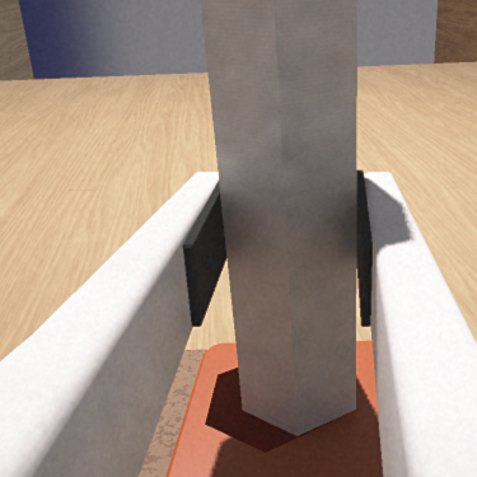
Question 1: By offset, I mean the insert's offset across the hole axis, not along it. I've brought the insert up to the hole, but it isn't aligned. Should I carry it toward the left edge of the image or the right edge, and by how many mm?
The left edge, 6.5 mm
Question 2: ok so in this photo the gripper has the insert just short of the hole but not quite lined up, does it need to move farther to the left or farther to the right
farther to the left
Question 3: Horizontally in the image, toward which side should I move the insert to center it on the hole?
The left.
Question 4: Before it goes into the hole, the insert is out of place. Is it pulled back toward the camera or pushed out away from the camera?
Pushed out
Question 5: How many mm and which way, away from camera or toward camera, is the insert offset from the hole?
0.7 mm away from the camera.
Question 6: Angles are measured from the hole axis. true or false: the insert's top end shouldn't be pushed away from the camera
false
